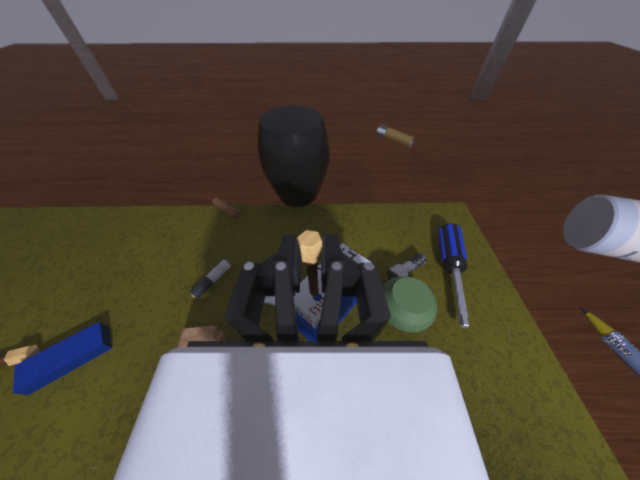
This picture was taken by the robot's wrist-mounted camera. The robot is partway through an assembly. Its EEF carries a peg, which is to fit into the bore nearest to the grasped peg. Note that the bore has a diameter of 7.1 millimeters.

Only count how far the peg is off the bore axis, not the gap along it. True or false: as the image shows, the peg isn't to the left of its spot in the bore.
False
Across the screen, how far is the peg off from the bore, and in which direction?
2 mm to the left
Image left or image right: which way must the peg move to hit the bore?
Image right
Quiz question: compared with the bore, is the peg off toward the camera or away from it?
Toward it
